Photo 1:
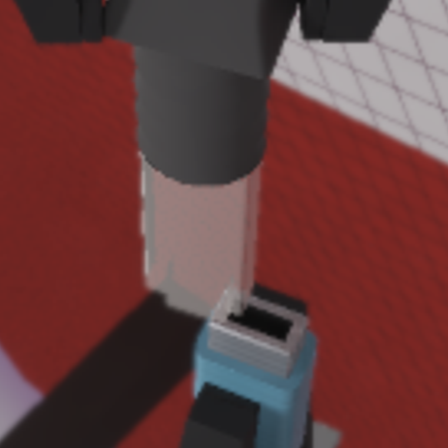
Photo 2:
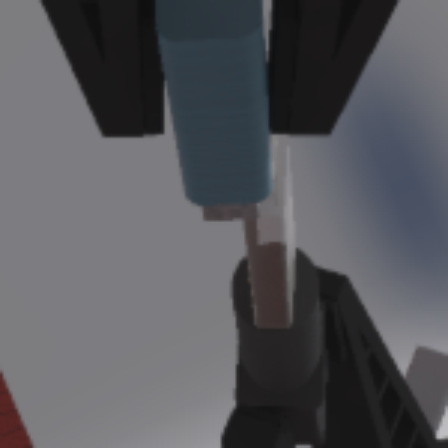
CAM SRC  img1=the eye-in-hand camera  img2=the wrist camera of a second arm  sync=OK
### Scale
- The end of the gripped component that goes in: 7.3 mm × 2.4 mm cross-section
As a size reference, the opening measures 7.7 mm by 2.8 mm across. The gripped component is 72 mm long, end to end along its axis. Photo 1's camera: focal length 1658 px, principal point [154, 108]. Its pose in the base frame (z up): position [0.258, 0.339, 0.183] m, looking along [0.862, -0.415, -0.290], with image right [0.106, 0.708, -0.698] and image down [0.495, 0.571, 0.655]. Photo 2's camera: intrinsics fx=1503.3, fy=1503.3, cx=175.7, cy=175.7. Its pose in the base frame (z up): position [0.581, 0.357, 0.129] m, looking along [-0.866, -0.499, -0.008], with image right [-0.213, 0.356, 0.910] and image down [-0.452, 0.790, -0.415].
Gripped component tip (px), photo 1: [199, 306]
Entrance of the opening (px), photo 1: [258, 319]
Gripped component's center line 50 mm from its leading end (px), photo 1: [202, 48]
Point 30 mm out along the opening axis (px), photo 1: [270, 184]
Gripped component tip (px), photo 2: [262, 146]
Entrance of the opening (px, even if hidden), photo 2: [230, 177]
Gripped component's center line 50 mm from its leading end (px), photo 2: [279, 333]
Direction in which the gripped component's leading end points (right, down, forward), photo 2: [-0.10, -0.50, -0.86]
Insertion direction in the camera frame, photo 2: [-0.09, -0.50, -0.86]
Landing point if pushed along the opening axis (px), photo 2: [261, 124]
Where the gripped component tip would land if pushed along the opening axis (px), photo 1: [198, 323]

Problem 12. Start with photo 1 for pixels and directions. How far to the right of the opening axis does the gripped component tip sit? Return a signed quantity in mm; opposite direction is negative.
-7.1

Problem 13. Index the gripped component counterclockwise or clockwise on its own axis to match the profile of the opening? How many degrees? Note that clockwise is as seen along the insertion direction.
Clockwise, 4.8°

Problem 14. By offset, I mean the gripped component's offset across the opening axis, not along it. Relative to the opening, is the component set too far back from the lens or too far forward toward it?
Too far forward toward the lens, 1.0 mm.

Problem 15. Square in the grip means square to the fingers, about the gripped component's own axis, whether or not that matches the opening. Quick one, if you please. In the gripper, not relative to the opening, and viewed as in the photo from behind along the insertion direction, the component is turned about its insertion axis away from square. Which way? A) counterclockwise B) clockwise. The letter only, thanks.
B

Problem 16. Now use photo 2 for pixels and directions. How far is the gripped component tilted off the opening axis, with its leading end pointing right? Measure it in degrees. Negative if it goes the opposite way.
-0.3

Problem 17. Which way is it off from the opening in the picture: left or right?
Right
